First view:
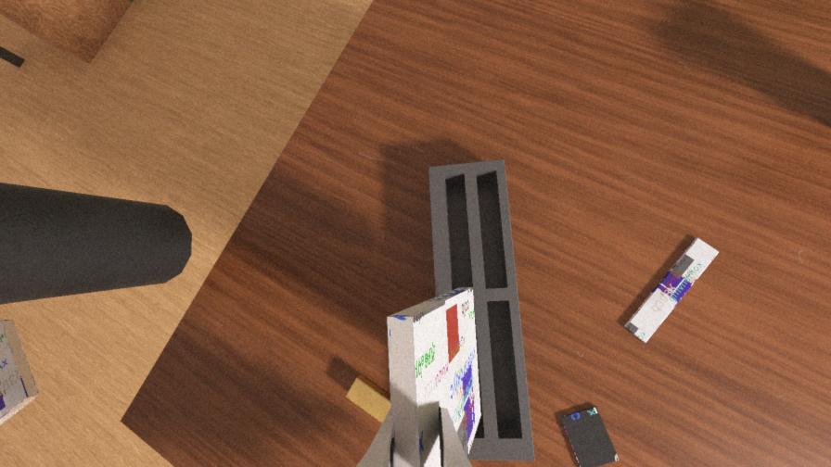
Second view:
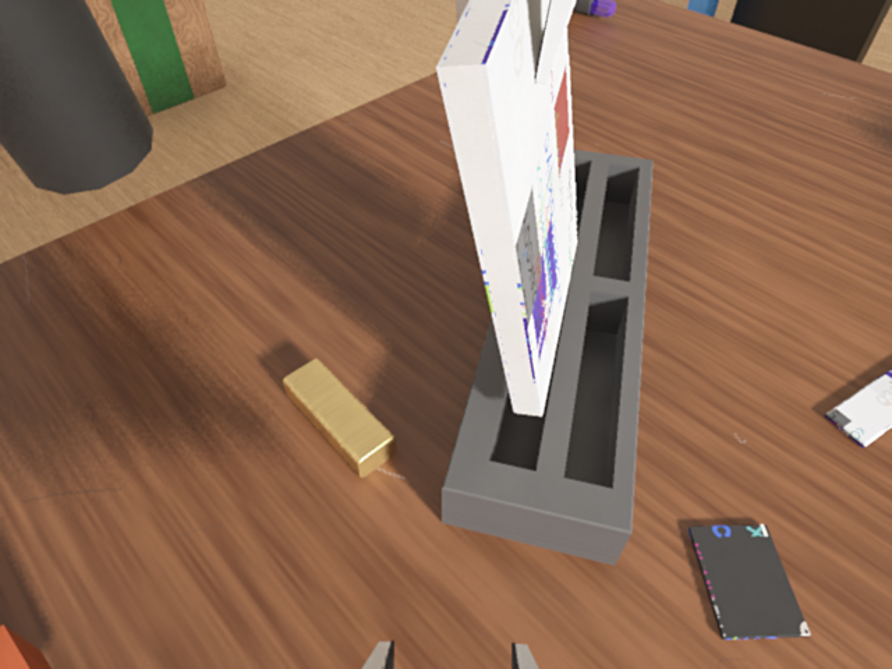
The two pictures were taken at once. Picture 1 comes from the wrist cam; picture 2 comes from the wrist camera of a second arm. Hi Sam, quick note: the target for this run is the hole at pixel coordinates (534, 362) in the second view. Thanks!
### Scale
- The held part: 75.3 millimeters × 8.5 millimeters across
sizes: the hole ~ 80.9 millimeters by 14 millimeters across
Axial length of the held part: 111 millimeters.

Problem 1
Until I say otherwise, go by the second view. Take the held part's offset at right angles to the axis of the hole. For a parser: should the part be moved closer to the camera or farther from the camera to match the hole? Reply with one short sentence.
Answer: It should be moved closer to the camera.
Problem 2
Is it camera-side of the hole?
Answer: No.
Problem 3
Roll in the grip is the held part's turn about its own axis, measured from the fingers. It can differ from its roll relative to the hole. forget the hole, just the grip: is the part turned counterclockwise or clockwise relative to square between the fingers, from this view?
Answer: counterclockwise
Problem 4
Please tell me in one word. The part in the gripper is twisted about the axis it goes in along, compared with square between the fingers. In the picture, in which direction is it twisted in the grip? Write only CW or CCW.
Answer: CCW
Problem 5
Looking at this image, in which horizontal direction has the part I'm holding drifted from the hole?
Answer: To the right.
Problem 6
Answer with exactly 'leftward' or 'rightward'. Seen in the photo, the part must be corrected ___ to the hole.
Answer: leftward
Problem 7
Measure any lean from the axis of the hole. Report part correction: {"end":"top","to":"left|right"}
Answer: {"end":"top","to":"right"}
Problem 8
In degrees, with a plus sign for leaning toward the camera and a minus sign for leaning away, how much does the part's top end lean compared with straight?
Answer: +6.4°
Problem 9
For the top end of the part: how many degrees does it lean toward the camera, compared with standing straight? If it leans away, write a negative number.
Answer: +6.4°
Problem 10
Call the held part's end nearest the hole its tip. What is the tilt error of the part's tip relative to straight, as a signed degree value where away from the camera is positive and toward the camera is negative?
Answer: +6.4°
